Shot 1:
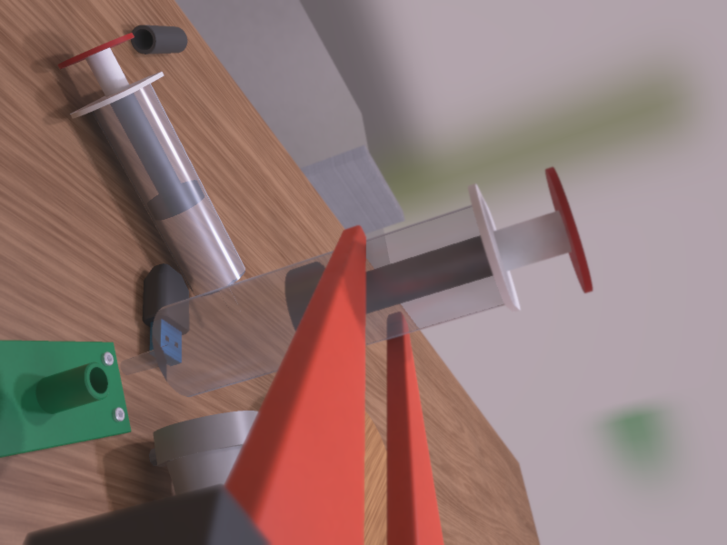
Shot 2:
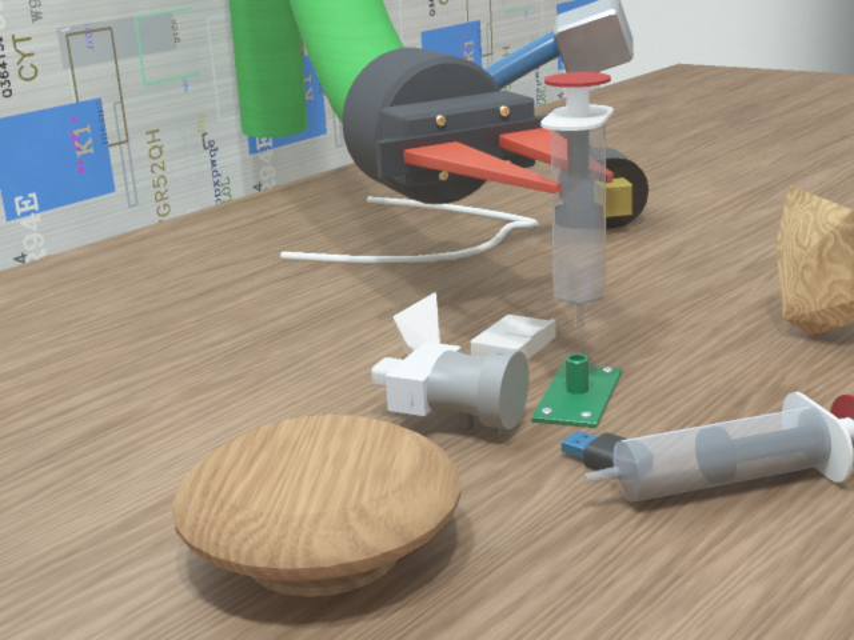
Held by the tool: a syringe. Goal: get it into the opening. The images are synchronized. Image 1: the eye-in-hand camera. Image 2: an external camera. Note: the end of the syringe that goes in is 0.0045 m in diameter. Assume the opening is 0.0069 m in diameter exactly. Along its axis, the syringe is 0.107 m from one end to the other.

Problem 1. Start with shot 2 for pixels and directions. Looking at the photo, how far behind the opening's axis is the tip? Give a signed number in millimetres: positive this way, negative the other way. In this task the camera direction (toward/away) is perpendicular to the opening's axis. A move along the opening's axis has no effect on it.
5
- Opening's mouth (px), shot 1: [98, 380]
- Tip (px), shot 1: [125, 367]
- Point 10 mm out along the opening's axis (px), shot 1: [132, 369]
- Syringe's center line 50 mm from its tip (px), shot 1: [316, 308]
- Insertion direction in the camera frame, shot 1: [-0.93, 0.29, 0.24]
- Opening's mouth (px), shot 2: [577, 357]
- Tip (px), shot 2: [579, 327]
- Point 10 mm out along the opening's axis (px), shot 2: [576, 336]
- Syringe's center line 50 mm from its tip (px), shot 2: [578, 215]
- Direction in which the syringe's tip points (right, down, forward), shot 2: [0.06, 0.93, 0.36]
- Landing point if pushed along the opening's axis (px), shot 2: [580, 353]
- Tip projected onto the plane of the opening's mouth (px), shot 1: [84, 380]
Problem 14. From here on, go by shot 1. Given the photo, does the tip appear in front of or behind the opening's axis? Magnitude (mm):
In front, 5 mm
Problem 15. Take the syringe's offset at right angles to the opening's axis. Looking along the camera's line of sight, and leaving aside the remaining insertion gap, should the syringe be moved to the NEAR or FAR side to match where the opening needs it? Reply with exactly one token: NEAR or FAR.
FAR
